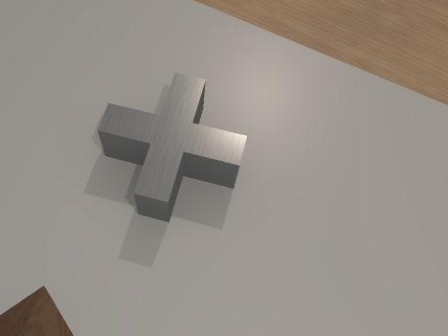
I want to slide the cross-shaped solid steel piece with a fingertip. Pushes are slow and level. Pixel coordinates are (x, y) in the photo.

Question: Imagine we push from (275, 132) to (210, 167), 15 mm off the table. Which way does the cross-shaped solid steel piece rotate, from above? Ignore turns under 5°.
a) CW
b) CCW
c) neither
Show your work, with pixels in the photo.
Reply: In the photo, it goes mostly left.
The center of mass is at (172, 146).
The push's line passes below the center of mass.
Pushing left, below the center of mass, turns it clockwise.
Answer: a
